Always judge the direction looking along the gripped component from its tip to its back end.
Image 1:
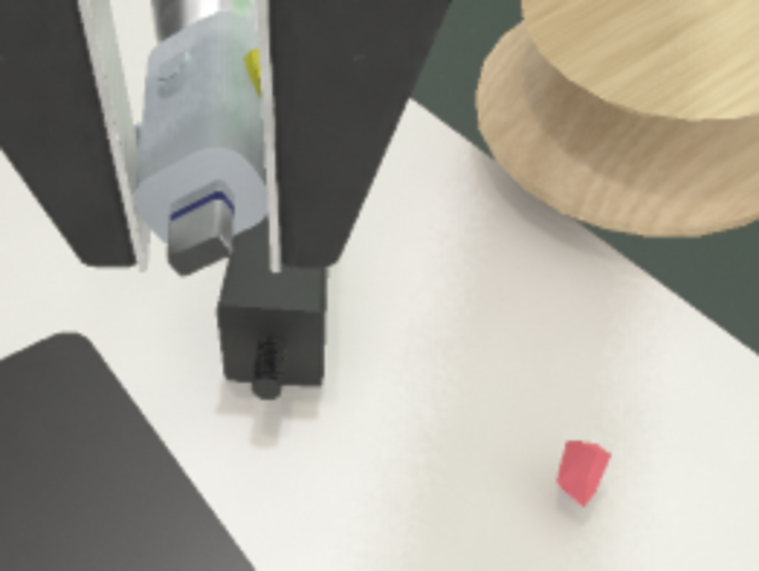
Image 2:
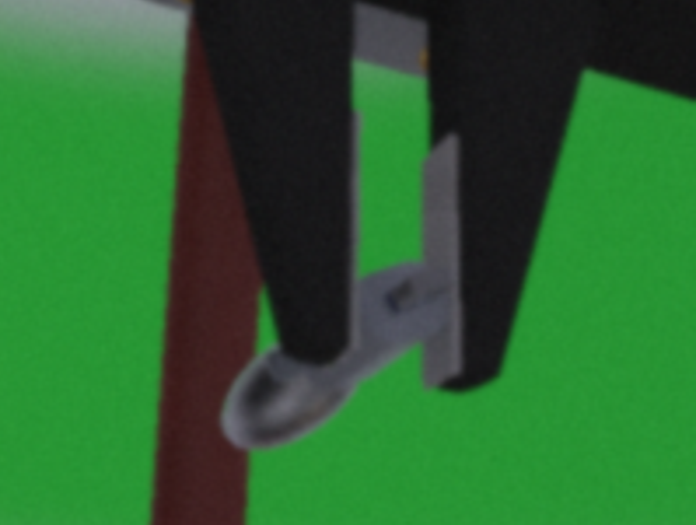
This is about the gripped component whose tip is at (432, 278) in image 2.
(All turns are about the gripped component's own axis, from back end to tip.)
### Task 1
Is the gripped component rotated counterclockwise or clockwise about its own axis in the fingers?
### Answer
counterclockwise

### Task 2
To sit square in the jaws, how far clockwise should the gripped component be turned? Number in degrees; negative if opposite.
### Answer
29.1
